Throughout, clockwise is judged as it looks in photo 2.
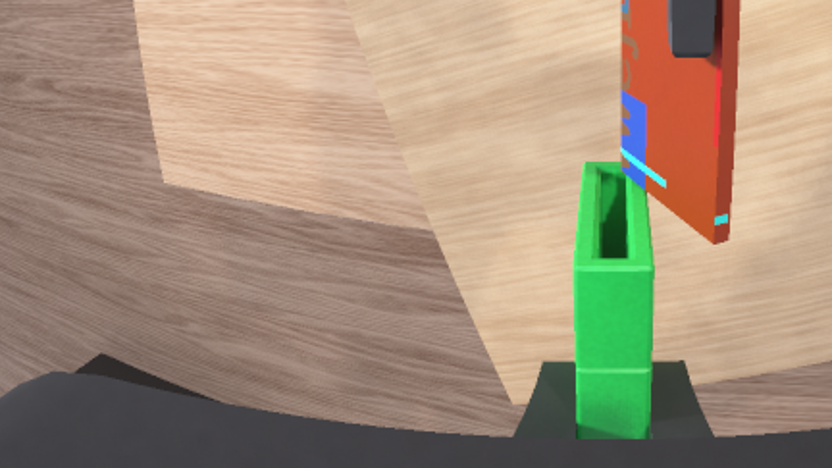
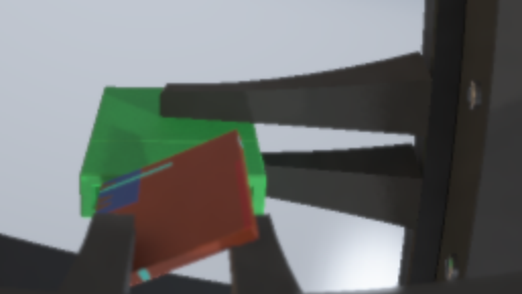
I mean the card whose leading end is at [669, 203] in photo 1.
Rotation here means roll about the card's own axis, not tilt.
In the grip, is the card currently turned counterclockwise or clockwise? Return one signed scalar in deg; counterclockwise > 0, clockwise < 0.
25
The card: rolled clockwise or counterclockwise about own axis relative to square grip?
counterclockwise
